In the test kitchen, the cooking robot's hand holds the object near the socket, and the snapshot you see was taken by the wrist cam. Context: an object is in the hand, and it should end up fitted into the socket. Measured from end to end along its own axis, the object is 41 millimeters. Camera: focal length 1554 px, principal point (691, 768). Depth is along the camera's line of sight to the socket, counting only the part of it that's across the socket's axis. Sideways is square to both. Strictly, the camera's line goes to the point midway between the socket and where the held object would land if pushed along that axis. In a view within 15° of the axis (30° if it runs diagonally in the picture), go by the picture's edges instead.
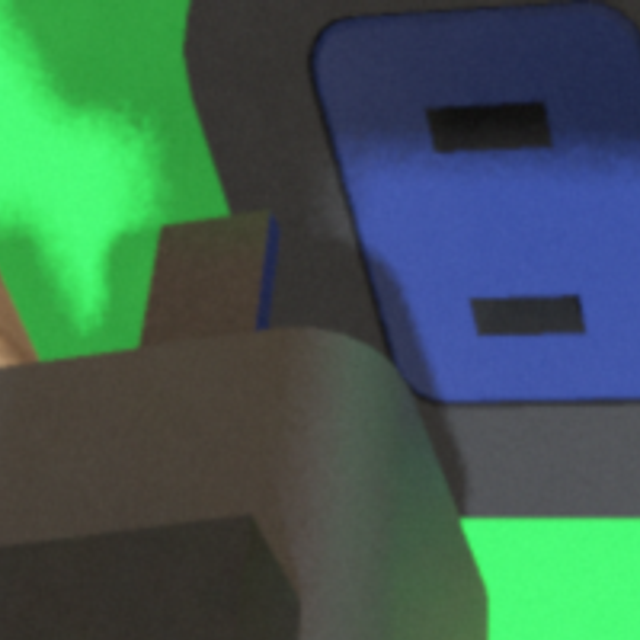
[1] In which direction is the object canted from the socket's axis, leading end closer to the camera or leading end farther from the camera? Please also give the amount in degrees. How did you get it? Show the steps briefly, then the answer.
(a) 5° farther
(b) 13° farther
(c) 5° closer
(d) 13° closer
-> If it were straight, the object would be seen about 38° from end-on
It's seen about 43° from end-on
Its tail end leans 43 - 38 = 5° farther from the camera, so its leading end points closer to the camera
Answer: c

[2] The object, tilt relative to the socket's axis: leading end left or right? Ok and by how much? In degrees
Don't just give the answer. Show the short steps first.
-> Leading end at (262, 310)
10 mm back along its center line: (246, 435)
If it were straight, that would be at (199, 402)
The difference has a component of 56.5 px right
At about 19.28 px/mm, that's 56.5 / 19.28 = 2.9 mm
Its tail end leans asin(2.9 / 10) = 17° that way, so its leading end points left
Answer: left, 17°

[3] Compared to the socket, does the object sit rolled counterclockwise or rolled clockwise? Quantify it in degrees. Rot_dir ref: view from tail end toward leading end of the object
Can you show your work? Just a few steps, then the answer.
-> Across its leading end, its midline runs from (211, 317) to (314, 302)
Matched to the socket, that would run from (211, 317) to (314, 302)
So it's rolled about 0°
Answer: 0°

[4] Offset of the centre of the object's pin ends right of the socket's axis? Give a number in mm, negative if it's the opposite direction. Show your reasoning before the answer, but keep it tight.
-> Leading end at (262, 310), socket at (509, 226)
Gap along the axis ≈ 12.8 mm
Pushed straight in, it lands at (330, 210)
Its miss has a component of 162.5 px left
Scale that way ≈ 16.36 px/mm
Offset = 162.5 / 16.36 = 9.9 mm
Answer: -9.9
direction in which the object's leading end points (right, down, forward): [-0.05, -0.85, 0.52]
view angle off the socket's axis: 31°
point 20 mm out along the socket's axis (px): (424, 395)
